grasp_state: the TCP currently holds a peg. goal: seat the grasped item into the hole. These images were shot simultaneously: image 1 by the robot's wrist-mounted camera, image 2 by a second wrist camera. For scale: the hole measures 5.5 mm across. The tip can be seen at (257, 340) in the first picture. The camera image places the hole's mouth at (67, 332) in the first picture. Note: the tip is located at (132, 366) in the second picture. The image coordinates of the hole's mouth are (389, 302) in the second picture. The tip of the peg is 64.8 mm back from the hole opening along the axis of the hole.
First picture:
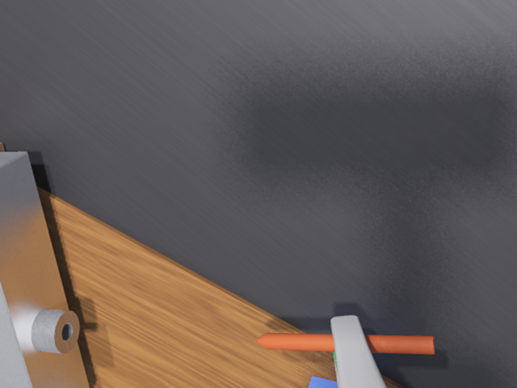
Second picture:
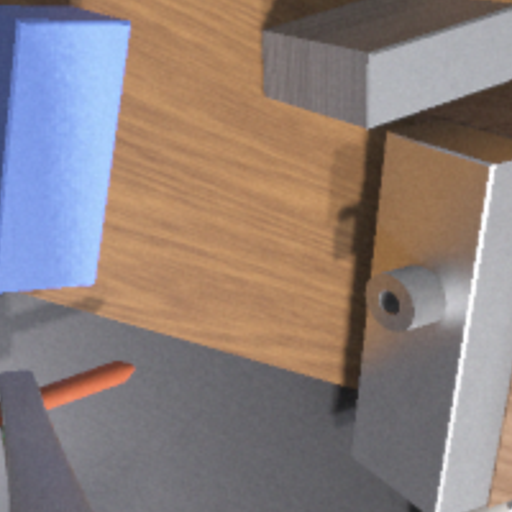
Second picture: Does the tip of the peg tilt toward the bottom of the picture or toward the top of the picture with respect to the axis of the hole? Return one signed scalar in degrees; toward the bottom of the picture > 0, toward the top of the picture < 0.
-3

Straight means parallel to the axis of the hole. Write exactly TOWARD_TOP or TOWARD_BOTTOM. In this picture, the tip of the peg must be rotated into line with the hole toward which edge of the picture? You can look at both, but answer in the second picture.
TOWARD_BOTTOM

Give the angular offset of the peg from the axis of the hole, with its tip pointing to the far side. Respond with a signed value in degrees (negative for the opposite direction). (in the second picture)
-2

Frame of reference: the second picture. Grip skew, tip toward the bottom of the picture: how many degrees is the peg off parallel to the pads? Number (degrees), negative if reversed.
-4

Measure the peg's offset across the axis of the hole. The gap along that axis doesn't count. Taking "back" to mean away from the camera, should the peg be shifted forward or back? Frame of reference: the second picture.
forward

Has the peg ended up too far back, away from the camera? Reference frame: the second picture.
Yes

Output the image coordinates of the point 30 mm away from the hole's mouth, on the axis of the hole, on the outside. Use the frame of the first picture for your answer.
(149, 339)

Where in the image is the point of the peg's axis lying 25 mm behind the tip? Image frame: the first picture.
(339, 342)

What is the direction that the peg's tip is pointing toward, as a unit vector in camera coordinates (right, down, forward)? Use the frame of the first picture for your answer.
[-0.94, 0.05, 0.33]

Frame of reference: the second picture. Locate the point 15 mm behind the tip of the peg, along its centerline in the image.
(70, 388)

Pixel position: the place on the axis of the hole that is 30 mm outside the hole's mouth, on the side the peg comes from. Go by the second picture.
(279, 334)

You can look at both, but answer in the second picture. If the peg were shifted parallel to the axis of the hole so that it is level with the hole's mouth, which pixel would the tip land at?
(375, 297)

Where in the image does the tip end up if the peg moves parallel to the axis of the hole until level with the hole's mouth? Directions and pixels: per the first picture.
(73, 324)

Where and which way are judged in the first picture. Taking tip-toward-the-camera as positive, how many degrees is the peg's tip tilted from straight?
-2 degrees

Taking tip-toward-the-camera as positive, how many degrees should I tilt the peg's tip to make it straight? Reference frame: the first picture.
2 degrees

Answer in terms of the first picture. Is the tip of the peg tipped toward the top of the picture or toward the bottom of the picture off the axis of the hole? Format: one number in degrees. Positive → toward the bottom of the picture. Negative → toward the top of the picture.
+3

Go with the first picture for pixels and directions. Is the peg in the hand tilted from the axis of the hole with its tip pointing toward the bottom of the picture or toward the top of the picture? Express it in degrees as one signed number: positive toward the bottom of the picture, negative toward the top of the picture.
+3
